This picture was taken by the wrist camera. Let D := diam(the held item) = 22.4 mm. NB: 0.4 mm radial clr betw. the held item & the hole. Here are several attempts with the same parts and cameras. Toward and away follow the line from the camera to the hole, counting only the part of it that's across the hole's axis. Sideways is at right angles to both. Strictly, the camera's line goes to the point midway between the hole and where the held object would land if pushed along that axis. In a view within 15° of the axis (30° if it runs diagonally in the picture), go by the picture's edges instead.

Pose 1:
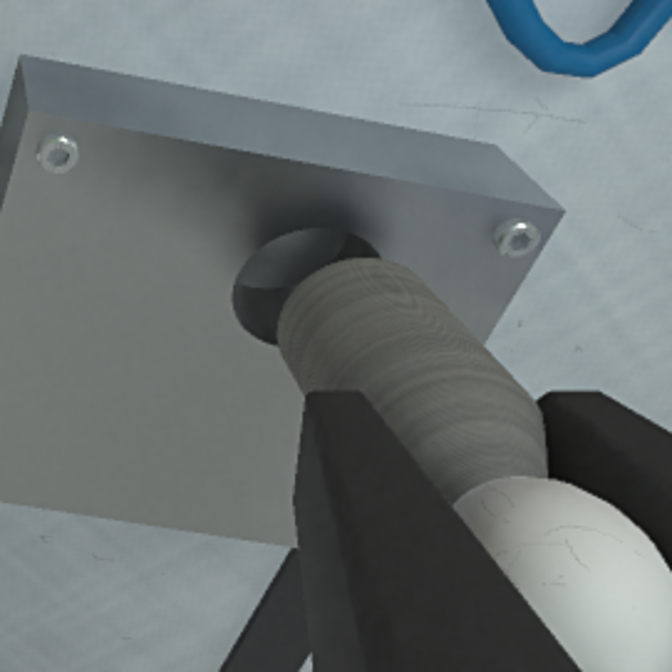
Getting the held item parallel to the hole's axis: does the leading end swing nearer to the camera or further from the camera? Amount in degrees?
7.4 degrees nearer
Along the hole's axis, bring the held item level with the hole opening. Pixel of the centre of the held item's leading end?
(331, 285)
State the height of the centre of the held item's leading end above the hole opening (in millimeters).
9.0

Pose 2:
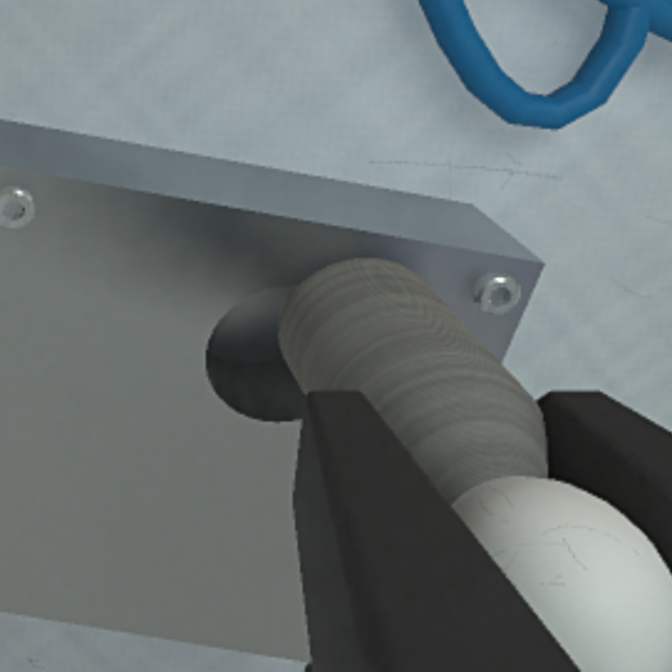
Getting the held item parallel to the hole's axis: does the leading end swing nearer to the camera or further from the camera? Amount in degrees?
0.2 degrees nearer
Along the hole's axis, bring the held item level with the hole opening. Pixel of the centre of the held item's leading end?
(355, 324)
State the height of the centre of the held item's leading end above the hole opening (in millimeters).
0.2

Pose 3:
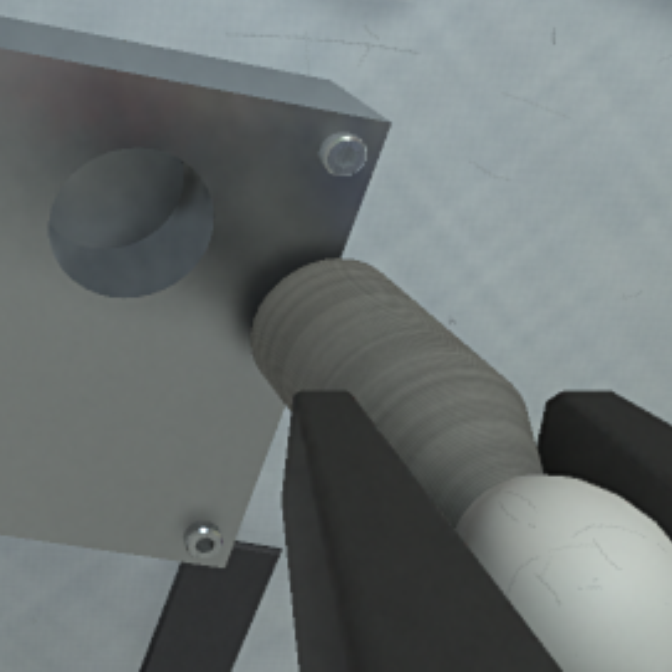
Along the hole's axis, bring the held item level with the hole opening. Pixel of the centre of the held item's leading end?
(318, 319)
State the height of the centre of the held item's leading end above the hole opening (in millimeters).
1.6

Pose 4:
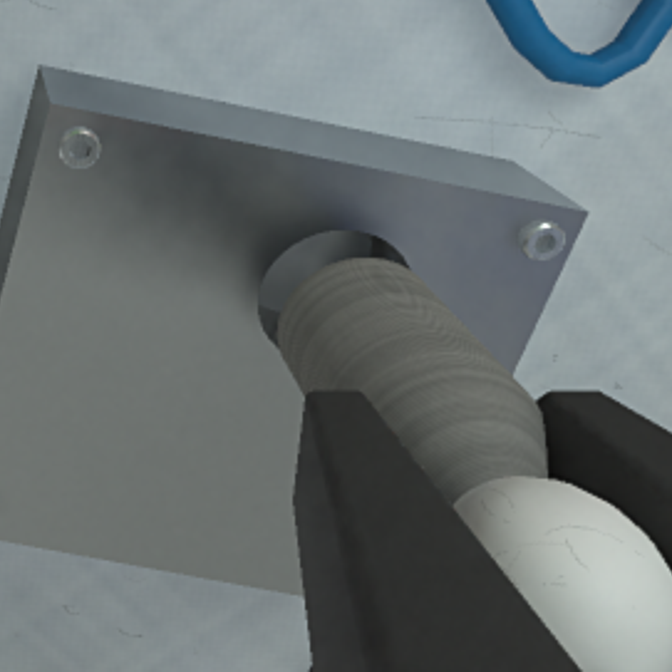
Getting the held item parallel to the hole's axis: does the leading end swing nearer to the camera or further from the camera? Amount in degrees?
0.0 degrees
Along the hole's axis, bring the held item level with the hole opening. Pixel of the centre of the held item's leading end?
(335, 299)
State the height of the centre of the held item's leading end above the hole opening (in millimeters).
7.0

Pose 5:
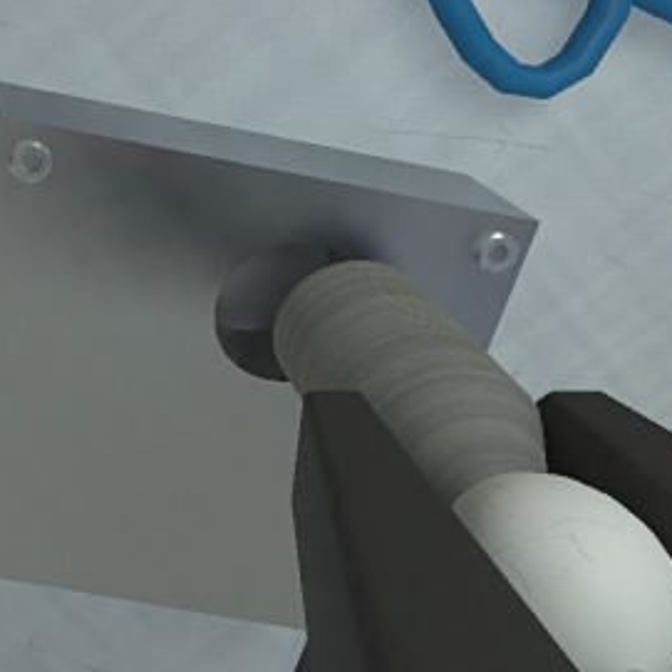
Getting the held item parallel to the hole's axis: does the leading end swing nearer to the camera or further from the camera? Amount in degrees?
0.7 degrees further
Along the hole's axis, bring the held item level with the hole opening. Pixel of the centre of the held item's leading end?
(334, 310)
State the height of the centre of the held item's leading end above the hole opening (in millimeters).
5.1

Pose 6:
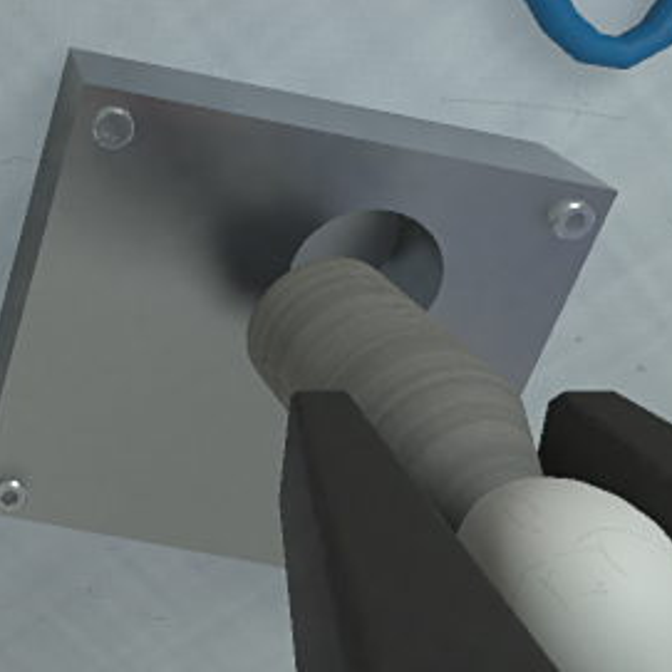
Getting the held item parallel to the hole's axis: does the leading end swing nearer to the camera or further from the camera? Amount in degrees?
6.5 degrees further
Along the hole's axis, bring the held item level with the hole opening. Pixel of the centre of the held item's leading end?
(295, 290)
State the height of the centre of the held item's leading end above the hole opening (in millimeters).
9.3

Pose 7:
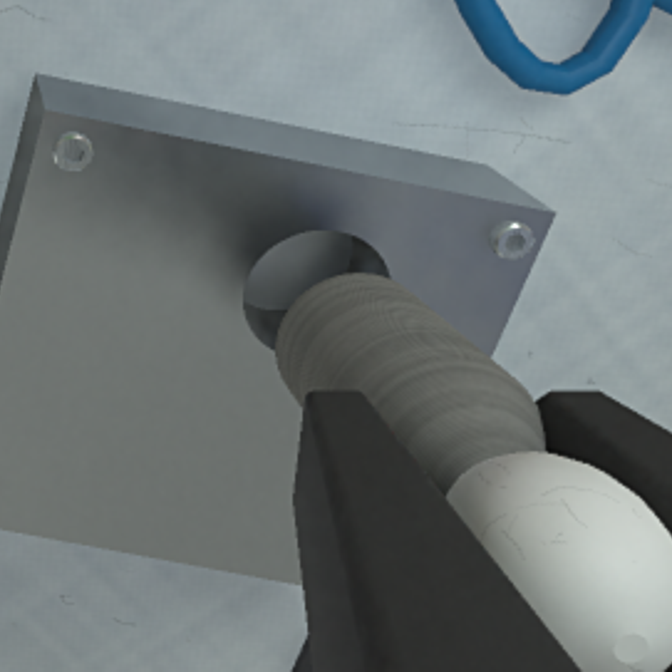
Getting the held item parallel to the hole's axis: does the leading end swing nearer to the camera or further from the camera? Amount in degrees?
5.7 degrees nearer
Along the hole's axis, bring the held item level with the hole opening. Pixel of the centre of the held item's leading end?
(317, 296)
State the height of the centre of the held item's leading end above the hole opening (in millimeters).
13.5
